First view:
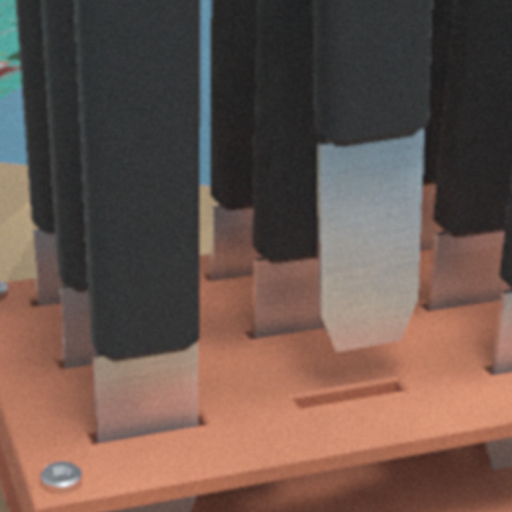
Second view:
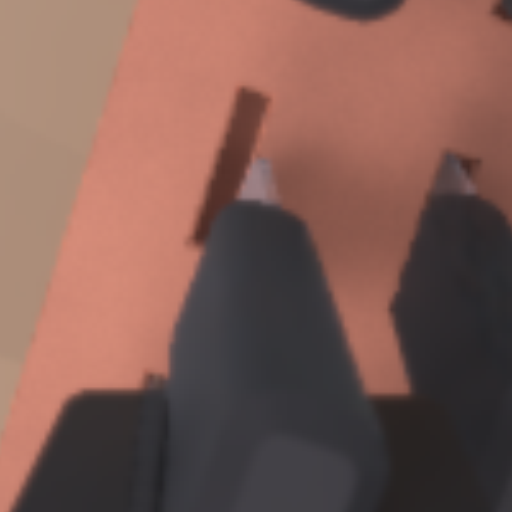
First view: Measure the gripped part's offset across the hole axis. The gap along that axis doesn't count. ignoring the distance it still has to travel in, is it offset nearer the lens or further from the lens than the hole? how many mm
further from the lens, 3.3 mm
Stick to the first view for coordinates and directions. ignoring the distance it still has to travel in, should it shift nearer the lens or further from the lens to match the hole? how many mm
nearer the lens, 3.3 mm
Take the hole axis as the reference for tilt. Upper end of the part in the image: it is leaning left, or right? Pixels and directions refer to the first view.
left
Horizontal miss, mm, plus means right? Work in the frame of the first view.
2.7 mm
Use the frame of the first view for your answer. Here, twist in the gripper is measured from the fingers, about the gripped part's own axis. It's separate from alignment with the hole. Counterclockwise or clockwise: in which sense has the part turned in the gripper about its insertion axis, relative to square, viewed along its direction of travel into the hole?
Clockwise
